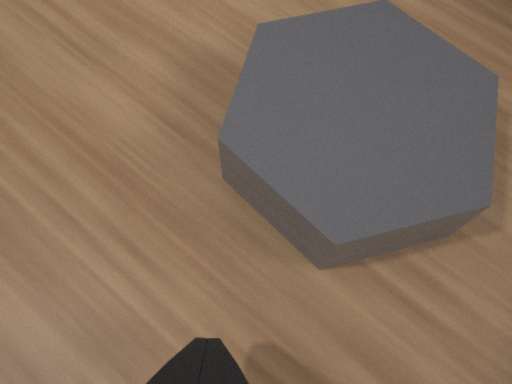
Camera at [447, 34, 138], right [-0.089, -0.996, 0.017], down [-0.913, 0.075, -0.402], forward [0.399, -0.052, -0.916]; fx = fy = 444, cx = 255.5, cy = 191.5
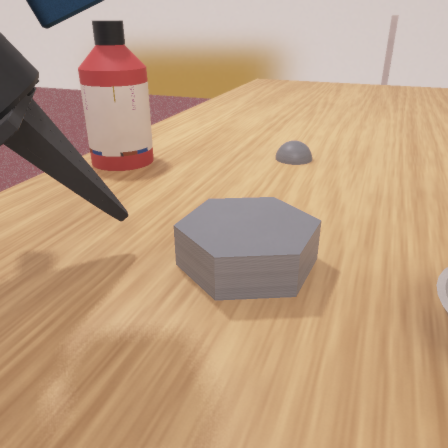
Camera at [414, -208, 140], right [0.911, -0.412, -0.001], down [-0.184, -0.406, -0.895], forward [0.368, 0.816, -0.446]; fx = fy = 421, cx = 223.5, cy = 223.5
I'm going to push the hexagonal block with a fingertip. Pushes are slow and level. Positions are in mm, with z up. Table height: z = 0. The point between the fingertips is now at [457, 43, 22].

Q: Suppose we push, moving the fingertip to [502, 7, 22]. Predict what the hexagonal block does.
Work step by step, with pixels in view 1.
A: The push goes from [208, 347] to [322, 174].
In view 1, it goes mostly up.
The center of mass is at [353, 130]. Projected to the push's height, it's at [359, 116].
The push's line passes through the center of mass.
Pushing up, through the center of mass, slides it with almost no turn.
Answer: It slides along with almost no turn.
